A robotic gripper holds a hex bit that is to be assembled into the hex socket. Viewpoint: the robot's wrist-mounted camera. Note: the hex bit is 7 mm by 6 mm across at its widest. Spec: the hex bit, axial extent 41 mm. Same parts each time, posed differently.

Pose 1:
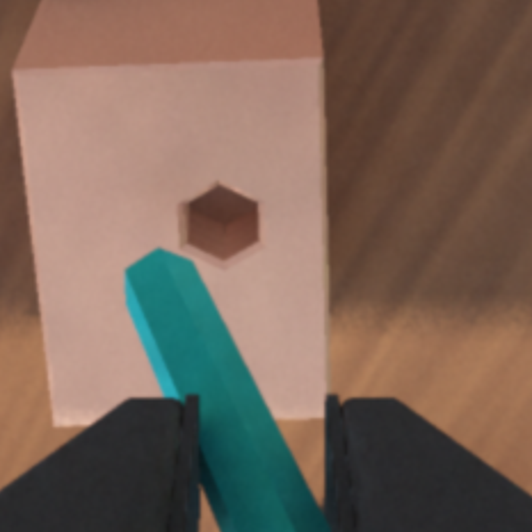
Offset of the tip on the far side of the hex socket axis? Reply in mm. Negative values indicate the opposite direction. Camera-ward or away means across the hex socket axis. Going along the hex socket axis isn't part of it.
+1.5

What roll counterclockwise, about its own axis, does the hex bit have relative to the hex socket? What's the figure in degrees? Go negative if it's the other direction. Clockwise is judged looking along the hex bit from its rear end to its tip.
-2.3

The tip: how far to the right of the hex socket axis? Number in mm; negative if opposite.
-5.2

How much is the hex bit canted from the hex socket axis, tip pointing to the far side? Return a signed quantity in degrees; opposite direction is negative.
-0.8

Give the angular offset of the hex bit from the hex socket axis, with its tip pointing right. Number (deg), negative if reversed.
-16.2
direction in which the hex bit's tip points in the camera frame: [-0.28, -0.47, 0.84]

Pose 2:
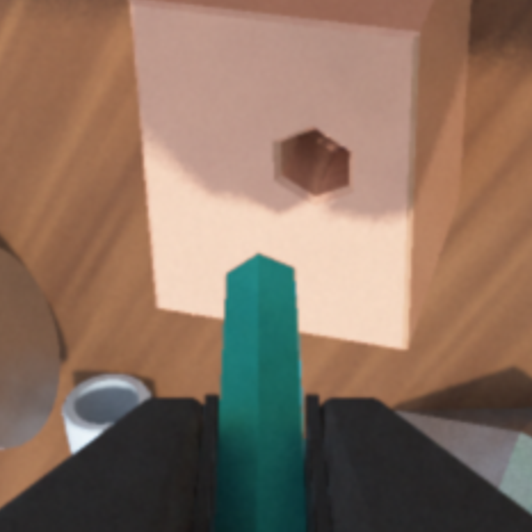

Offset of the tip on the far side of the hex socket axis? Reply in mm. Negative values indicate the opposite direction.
+1.2

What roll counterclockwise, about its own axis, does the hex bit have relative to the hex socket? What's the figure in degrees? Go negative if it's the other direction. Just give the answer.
+5.2

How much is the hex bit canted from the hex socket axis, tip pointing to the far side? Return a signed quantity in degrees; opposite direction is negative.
+16.7

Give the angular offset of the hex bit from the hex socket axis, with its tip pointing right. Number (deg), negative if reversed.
-11.3
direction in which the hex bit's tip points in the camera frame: [0.00, -0.45, 0.89]
